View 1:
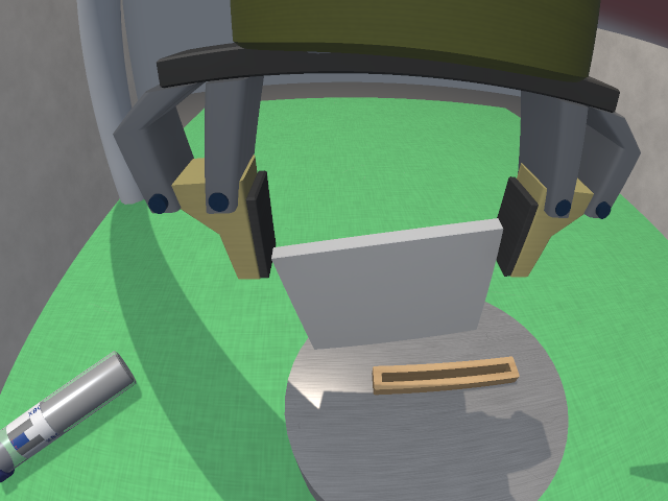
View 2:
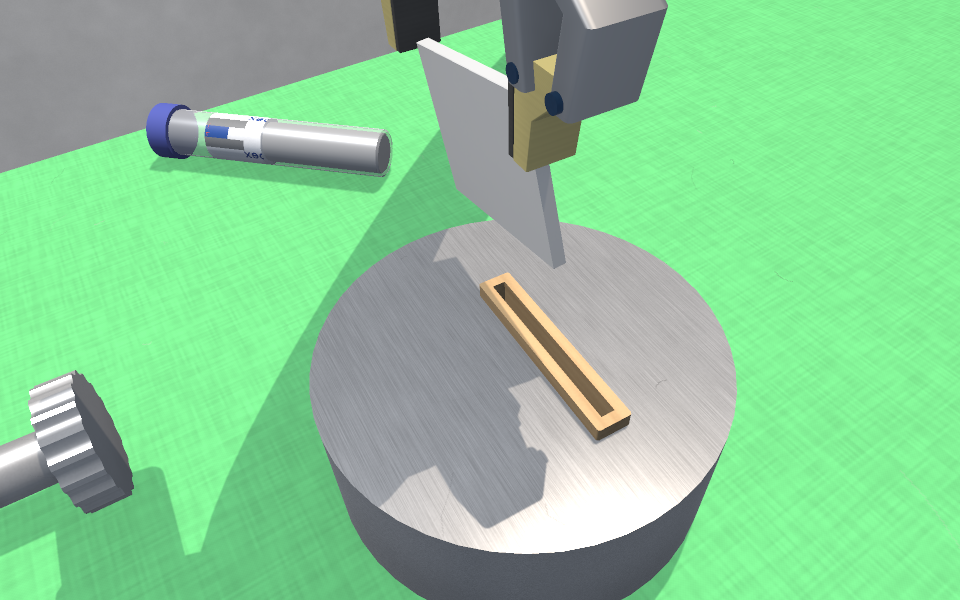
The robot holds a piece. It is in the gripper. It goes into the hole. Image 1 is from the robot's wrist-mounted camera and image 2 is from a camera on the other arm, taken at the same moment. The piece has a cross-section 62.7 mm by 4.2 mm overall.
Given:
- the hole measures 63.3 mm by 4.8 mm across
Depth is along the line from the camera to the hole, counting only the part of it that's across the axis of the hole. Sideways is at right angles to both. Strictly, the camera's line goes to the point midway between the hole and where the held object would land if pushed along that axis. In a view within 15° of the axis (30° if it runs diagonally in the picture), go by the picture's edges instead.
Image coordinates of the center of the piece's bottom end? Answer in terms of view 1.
(395, 336)
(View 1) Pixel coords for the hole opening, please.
(450, 373)
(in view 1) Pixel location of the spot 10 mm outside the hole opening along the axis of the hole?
(455, 361)
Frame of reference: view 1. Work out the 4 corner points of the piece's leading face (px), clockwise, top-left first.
(314, 340), (473, 320), (476, 329), (314, 349)
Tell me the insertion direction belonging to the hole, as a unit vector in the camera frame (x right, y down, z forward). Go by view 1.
[0.00, 0.77, 0.64]
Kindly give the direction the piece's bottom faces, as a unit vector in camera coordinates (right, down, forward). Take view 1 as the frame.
[0.17, 0.69, 0.71]
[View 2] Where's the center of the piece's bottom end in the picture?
(505, 222)
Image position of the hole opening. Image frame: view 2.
(548, 342)
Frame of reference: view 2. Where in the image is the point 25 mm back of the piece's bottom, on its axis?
(489, 152)
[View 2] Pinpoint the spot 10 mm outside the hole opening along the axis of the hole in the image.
(549, 321)
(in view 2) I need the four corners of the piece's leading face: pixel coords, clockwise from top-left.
(456, 189), (466, 184), (566, 263), (553, 269)
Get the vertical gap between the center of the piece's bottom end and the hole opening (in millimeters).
28.7 mm
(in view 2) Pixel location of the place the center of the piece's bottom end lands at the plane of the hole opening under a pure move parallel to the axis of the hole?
(506, 286)
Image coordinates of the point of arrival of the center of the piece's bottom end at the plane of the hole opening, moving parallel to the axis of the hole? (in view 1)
(386, 374)
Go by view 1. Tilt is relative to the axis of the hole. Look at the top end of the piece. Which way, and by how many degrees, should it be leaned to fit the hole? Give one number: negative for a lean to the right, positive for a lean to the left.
-6°
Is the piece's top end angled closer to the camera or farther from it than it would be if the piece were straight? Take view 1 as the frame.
It's angled closer to the camera.
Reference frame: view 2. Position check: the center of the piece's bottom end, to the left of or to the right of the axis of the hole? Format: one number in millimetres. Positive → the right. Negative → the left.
-14.6
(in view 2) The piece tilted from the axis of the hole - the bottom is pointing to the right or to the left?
right
